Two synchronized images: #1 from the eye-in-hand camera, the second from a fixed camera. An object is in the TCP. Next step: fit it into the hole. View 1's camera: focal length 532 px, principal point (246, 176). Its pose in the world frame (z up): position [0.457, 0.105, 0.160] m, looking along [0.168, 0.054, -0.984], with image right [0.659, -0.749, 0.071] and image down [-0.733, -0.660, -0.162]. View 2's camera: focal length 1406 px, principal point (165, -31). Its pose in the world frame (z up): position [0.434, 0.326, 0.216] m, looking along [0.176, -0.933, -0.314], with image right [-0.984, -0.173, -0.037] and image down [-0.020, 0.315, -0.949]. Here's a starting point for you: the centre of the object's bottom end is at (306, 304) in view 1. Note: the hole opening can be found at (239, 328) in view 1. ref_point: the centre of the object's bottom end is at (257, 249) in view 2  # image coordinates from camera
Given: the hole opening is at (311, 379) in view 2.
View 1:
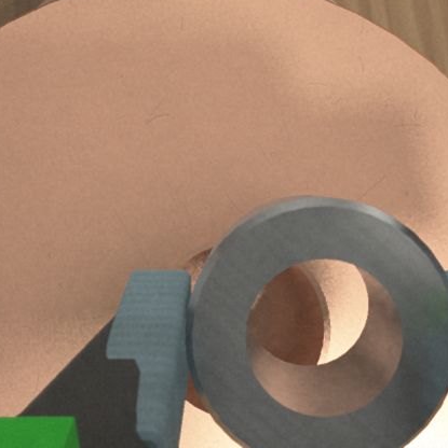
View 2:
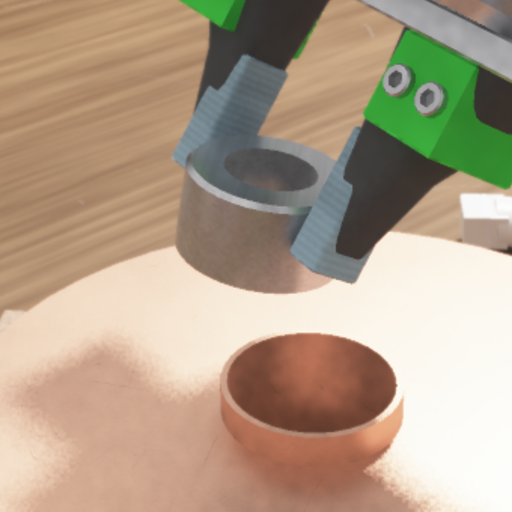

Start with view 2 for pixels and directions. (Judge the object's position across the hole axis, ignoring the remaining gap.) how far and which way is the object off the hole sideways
10.0 mm left
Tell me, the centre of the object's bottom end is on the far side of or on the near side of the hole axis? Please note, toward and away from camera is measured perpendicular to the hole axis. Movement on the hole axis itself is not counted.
far side
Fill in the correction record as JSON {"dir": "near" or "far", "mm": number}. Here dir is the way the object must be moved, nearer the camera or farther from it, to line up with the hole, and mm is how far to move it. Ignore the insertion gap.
{"dir": "near", "mm": 2.9}
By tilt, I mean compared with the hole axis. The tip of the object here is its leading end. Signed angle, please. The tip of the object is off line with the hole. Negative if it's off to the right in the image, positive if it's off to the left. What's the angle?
9.3°
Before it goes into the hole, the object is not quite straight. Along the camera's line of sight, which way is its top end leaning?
Away from the camera
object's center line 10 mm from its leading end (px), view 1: (316, 321)
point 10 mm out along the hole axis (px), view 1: (243, 335)
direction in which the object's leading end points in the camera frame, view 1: [0.00, 0.01, 1.00]
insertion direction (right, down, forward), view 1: [-0.07, 0.16, 0.98]
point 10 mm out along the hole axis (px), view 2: (311, 335)
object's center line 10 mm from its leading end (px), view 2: (265, 202)
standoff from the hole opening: 26.7 mm
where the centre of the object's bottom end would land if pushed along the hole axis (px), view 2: (259, 370)
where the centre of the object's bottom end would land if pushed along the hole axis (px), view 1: (281, 293)
